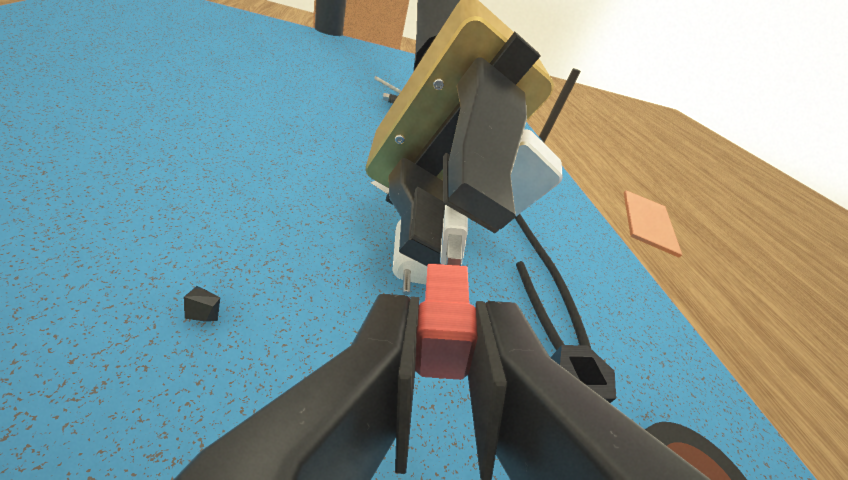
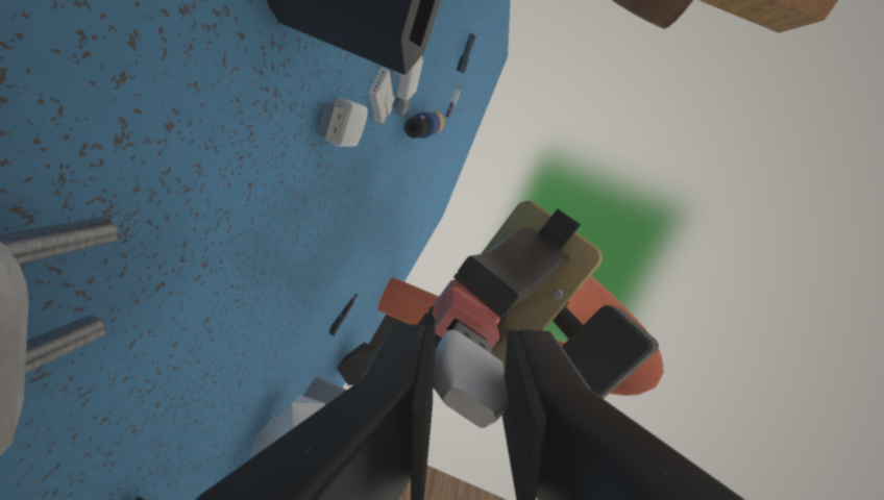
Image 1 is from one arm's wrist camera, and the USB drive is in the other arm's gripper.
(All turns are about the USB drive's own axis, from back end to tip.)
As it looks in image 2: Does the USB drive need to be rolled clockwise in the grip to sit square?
no
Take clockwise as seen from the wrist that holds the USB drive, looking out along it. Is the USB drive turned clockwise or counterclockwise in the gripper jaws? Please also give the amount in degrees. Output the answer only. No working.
clockwise, 32 deg
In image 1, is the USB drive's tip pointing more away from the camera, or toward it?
toward
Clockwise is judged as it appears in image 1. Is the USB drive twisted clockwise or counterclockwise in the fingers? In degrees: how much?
counterclockwise, 32 deg
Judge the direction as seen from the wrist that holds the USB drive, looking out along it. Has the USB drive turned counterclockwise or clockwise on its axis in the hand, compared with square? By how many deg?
clockwise, 32 deg
